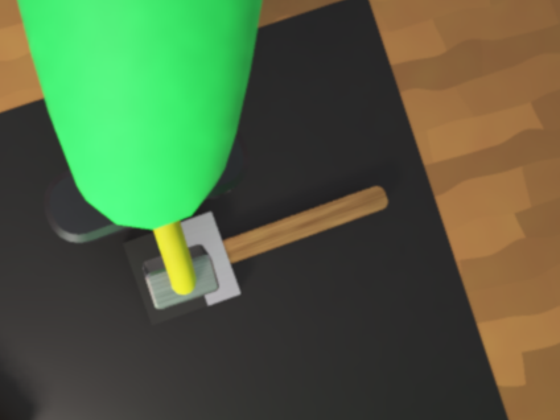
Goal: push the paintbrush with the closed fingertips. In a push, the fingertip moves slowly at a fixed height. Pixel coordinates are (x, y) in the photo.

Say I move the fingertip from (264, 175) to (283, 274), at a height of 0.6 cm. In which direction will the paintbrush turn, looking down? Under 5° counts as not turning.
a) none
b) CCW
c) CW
c
